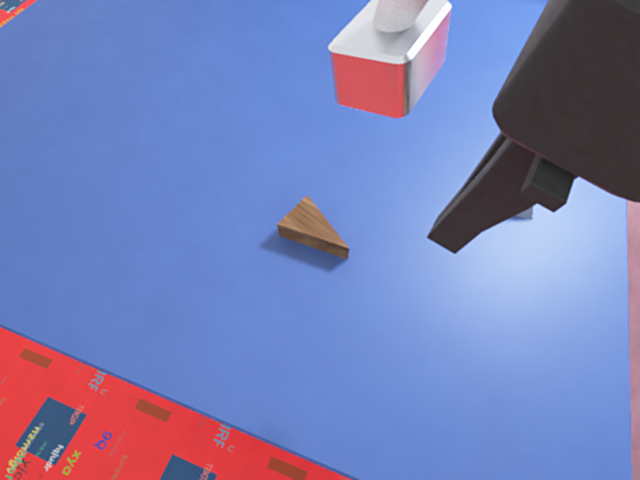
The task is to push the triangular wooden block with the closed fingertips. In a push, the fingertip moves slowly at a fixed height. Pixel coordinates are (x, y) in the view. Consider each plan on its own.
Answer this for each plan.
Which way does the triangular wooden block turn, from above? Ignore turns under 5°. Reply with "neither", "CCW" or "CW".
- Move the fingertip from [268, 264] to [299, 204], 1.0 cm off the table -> CW
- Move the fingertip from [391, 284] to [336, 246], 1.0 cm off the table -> neither
